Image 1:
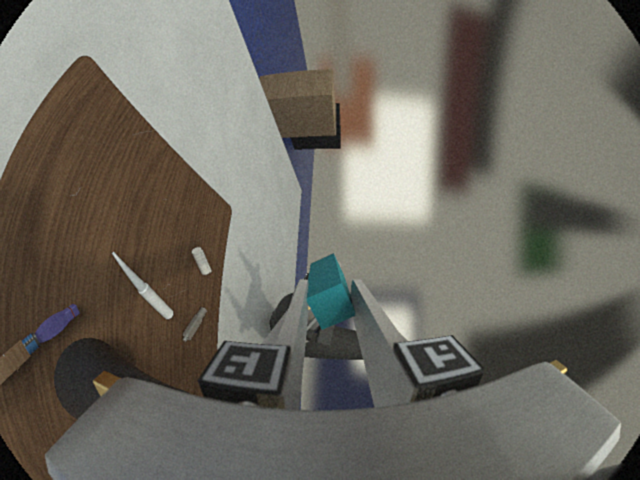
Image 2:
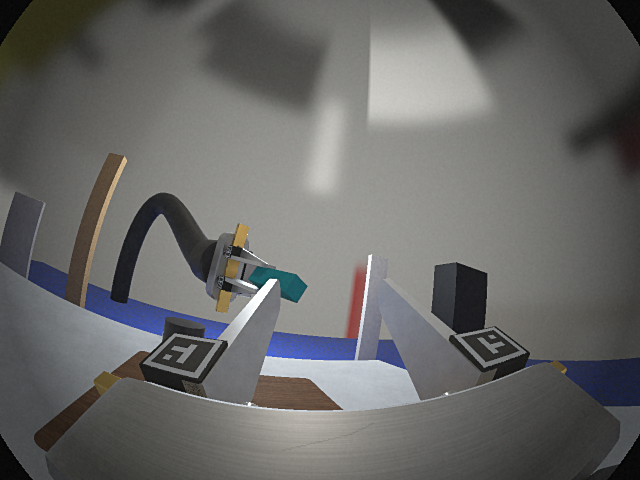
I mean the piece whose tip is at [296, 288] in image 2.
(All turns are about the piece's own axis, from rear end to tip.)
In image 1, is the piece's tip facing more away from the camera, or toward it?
away
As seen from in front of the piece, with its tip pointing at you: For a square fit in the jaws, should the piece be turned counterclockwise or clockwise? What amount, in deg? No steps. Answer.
counterclockwise, 25.2°
